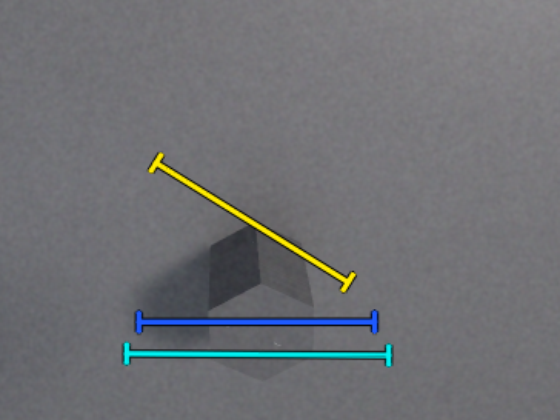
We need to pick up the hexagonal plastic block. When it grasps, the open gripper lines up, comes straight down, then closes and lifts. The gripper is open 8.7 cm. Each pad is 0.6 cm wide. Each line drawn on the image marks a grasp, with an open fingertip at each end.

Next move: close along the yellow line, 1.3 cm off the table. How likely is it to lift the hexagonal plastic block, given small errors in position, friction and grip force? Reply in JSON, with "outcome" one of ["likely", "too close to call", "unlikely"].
{"outcome": "unlikely"}
